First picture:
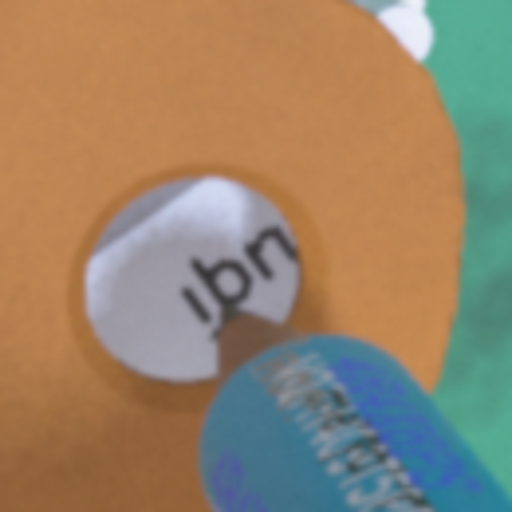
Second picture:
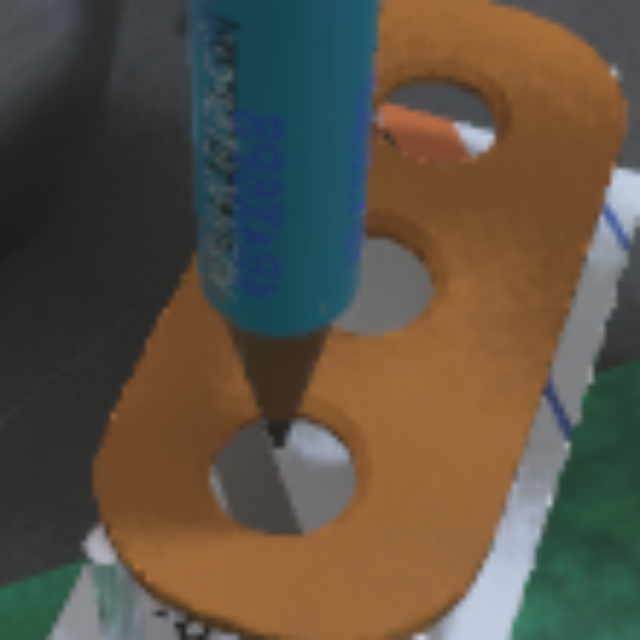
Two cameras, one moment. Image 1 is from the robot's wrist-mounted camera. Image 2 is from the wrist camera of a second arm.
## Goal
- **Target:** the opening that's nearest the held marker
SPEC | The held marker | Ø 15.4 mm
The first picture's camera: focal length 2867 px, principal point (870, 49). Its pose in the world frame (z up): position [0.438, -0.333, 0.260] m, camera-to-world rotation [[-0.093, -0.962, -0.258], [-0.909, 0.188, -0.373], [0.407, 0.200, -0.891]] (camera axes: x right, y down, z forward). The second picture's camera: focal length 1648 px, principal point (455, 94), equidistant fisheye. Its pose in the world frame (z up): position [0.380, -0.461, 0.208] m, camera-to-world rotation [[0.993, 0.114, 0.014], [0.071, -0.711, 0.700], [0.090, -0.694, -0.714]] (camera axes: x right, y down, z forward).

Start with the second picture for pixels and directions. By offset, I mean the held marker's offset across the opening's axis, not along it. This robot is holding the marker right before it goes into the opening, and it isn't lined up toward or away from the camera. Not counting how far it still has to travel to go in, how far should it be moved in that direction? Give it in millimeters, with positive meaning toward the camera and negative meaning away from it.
-0.8 mm

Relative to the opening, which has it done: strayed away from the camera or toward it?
toward

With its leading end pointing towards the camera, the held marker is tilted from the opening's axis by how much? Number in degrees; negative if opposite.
1.0
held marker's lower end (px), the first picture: (229, 314)
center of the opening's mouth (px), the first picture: (200, 289)
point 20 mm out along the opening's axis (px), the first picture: (257, 367)
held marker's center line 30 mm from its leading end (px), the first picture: (317, 447)
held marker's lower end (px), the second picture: (278, 442)
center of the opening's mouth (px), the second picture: (283, 464)
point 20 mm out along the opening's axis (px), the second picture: (284, 364)
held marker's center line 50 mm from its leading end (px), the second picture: (282, 123)
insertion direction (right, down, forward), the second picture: [-0.09, 0.69, 0.71]
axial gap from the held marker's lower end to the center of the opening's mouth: 6.0 mm
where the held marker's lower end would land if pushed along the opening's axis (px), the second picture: (278, 470)
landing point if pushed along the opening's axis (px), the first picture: (212, 292)

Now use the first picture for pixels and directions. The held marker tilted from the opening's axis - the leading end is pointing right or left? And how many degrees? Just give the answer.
right, 0.9°

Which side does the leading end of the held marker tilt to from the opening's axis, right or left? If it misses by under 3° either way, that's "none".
none

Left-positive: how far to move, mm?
0.9 mm

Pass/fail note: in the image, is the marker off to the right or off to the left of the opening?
Off to the right
